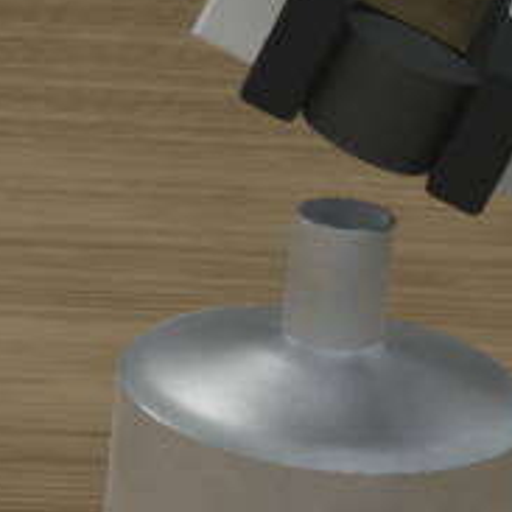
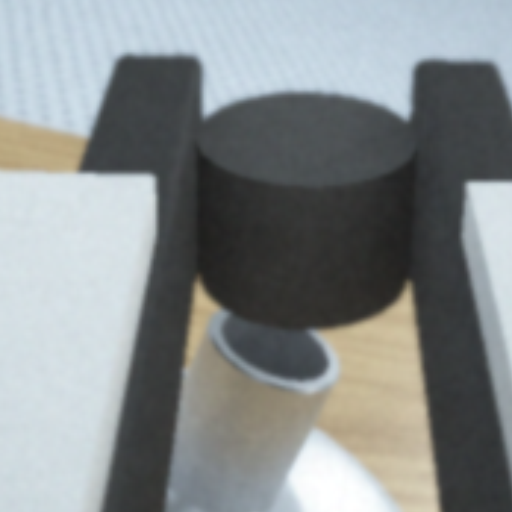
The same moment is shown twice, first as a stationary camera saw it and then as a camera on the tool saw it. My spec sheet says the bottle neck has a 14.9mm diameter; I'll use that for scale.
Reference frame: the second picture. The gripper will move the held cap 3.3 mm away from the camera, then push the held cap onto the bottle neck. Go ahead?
Not yet. Tilt the held cap's rear end 19° right and 6° away from the camera, pivoting on its bottom. Then make that move, and slide it straight on.
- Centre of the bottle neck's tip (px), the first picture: (345, 214)
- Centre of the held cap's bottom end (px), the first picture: (364, 139)
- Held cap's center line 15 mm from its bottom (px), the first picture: (411, 50)
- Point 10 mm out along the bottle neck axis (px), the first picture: (353, 149)
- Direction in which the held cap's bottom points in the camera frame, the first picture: [-0.40, 0.83, 0.39]
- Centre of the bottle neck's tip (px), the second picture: (275, 345)
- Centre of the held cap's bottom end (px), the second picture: (303, 274)
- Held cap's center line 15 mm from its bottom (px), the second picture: (306, 138)
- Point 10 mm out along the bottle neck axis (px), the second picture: (310, 268)
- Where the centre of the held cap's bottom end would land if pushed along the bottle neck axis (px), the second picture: (265, 358)
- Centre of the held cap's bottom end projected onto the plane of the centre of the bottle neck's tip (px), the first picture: (355, 208)

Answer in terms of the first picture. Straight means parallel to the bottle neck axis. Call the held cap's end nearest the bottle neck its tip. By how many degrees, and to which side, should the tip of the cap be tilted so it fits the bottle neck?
20° to the right

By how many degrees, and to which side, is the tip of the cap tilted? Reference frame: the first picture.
20° to the left
